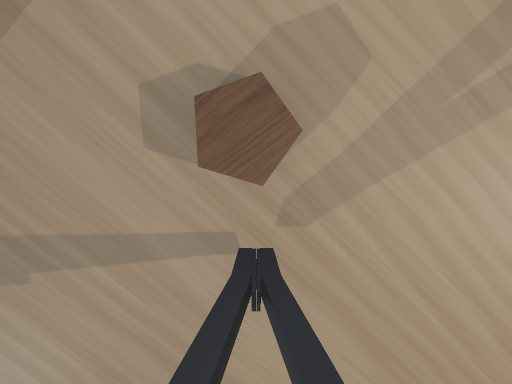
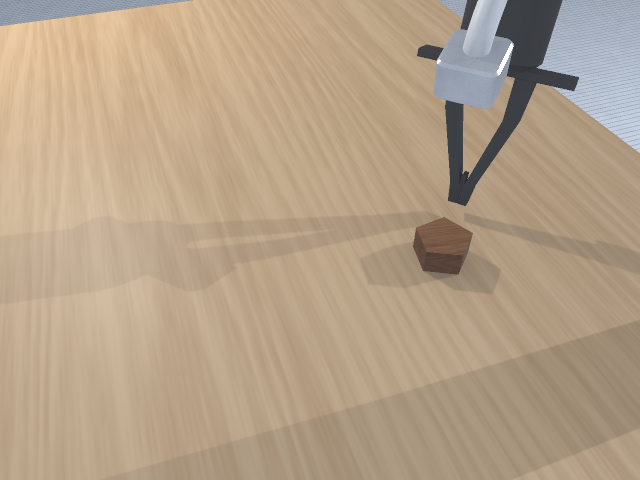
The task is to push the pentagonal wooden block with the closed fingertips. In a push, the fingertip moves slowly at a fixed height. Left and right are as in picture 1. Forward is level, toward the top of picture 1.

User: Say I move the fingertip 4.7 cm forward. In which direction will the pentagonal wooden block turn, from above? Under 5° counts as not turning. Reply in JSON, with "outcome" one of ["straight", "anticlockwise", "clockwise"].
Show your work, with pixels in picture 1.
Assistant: The push goes from (256, 257) to (255, 139).
In picture 1, it goes mostly up.
The center of mass is at (244, 131).
The push's line passes right of the center of mass.
Pushing up, right of the center of mass, turns it counterclockwise.
Answer: {"outcome": "anticlockwise"}
